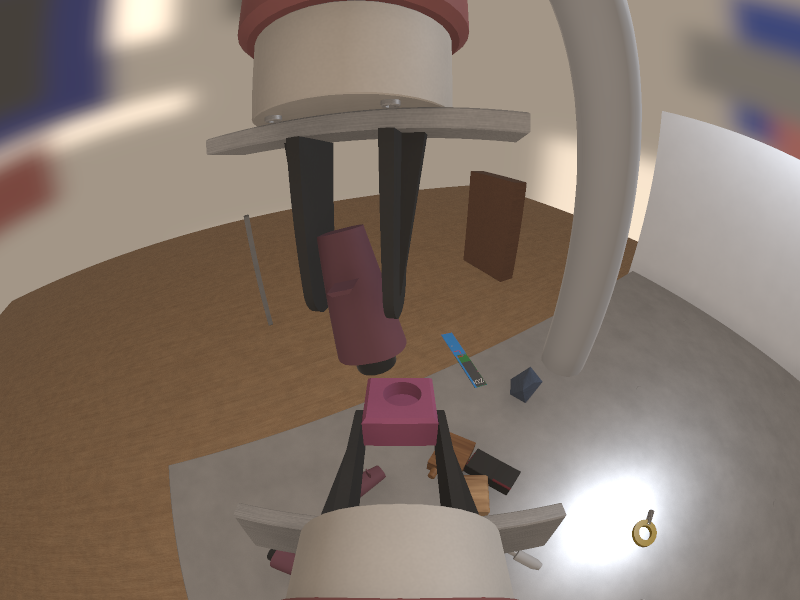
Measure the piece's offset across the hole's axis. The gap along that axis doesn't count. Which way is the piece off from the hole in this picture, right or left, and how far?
Left, 10 mm
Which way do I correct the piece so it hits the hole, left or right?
right
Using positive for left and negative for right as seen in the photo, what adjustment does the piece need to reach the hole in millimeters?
-10 mm
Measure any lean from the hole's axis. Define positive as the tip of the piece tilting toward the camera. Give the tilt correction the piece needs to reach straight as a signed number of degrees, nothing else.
-3
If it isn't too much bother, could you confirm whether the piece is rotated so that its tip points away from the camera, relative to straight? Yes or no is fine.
No
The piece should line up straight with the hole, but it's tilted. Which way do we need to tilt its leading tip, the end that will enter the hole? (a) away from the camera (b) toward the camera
a
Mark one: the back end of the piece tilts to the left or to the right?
left
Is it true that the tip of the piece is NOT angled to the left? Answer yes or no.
yes
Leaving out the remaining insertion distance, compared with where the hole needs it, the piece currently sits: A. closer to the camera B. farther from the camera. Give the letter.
A
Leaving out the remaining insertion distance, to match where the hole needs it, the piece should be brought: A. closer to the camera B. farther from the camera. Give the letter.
B
